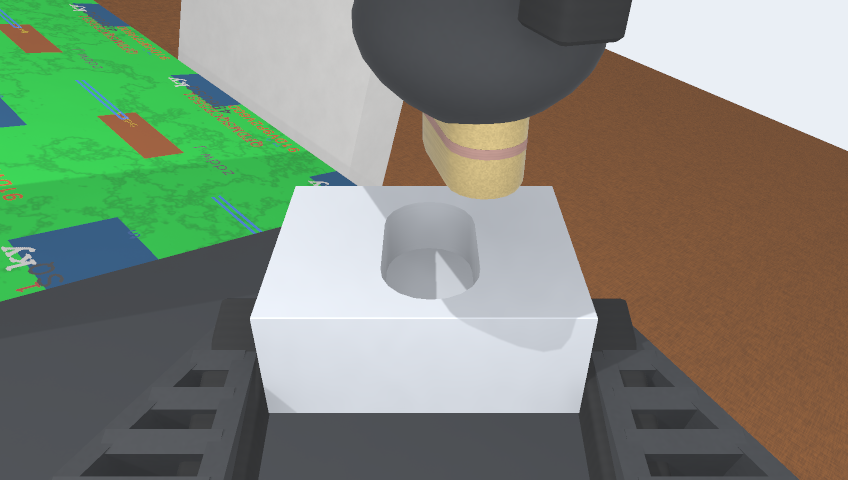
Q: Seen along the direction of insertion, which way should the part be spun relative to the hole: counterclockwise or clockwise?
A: It should be spun clockwise.
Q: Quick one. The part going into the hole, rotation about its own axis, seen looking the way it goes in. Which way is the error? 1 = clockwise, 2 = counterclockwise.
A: 2
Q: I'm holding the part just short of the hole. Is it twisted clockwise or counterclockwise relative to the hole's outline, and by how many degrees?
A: Counterclockwise, 15 degrees.
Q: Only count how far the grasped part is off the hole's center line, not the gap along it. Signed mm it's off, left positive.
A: -5.3 mm
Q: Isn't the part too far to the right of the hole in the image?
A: Yes
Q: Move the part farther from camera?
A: No
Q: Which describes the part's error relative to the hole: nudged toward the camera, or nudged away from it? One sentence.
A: It's nudged away from the camera.
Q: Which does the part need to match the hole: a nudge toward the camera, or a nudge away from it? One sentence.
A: It needs a nudge toward the camera.
